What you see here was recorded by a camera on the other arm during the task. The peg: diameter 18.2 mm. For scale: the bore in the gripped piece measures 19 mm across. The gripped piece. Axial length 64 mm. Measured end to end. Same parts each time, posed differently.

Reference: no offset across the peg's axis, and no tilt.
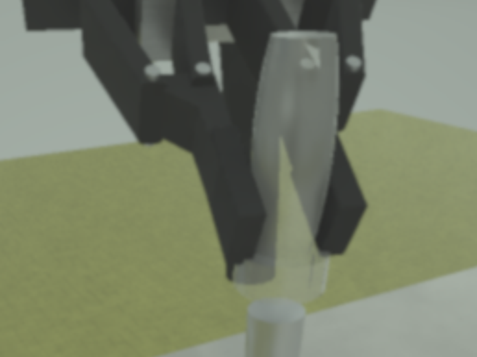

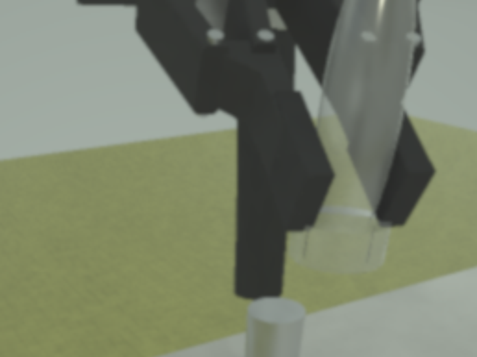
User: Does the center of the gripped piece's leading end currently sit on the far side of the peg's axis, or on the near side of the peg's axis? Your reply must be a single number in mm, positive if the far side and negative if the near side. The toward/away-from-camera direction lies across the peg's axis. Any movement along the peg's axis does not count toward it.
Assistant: 4.3
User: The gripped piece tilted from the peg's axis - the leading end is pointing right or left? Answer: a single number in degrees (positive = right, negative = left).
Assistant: -1
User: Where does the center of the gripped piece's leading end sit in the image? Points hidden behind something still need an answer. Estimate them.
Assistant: [335, 257]
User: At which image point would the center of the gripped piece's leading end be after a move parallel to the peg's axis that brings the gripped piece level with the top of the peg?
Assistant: [327, 308]

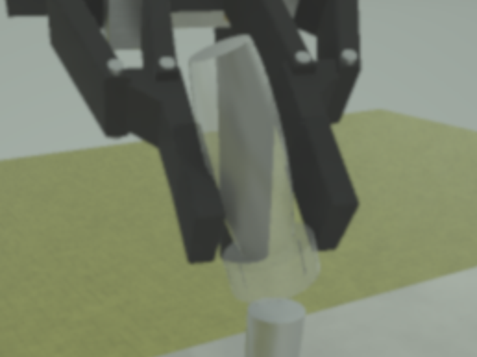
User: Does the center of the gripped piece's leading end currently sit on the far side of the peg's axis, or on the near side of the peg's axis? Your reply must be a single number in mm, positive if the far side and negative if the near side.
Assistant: 3.4
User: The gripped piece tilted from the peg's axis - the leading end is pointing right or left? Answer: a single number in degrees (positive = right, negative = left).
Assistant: 17
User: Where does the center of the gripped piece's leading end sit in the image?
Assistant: [275, 278]
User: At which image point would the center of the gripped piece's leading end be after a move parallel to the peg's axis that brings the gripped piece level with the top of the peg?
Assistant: [272, 304]

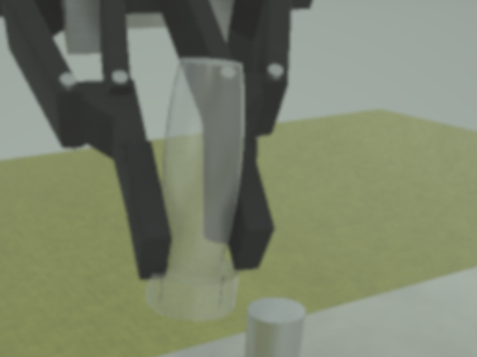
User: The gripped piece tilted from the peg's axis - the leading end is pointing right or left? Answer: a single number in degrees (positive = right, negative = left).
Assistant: -4
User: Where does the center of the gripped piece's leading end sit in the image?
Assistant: [190, 301]
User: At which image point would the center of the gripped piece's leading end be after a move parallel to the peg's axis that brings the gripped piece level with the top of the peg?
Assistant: [190, 310]

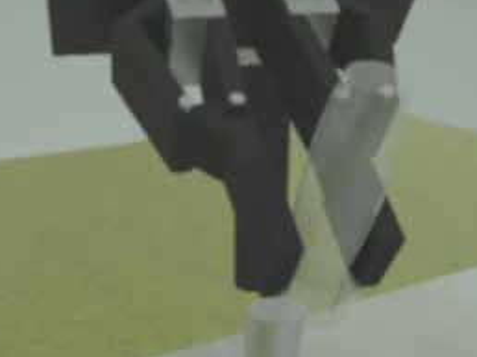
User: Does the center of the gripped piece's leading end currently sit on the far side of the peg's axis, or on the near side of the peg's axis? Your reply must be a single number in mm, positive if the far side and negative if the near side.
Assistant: -1.4
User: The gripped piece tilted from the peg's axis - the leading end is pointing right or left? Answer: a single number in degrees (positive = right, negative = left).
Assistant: -9
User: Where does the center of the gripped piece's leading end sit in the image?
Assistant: [304, 299]
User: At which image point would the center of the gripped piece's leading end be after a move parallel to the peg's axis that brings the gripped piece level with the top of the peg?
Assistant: [302, 313]

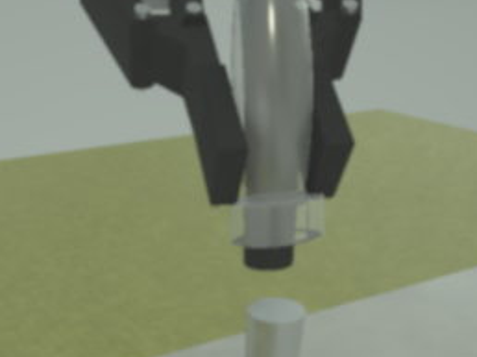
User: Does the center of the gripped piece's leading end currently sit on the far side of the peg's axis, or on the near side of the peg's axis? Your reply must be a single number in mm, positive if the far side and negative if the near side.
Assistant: 5.3
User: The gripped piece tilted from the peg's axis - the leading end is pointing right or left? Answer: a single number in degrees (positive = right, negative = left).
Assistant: 7
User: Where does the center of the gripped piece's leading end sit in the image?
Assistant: [276, 237]
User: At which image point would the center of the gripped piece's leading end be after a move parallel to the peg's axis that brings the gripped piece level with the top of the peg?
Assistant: [270, 302]

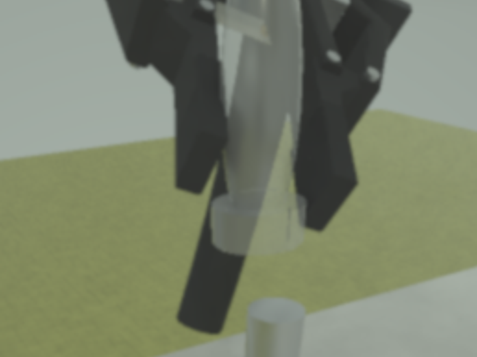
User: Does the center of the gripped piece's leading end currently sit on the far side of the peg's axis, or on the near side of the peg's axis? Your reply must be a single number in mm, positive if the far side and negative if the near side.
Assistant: 7.6
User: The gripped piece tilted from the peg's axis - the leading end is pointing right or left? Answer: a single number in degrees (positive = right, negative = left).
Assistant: 3
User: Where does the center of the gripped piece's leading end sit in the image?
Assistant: [257, 239]
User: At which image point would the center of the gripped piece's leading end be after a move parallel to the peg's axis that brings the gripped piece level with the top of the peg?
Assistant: [253, 298]

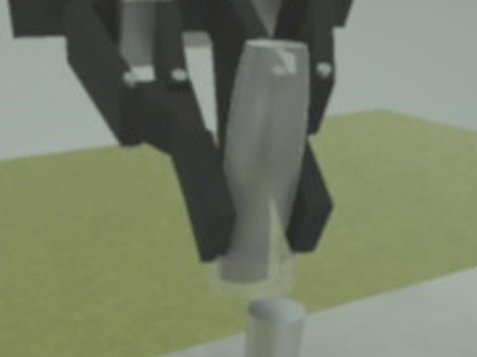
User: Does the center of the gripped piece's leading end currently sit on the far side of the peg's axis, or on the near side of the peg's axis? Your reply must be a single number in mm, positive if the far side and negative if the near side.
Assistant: 8.1
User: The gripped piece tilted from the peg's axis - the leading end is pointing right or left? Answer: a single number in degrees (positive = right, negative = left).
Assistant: -3
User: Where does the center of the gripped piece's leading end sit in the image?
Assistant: [249, 281]
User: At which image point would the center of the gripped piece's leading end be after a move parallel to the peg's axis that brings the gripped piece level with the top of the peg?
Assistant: [247, 297]
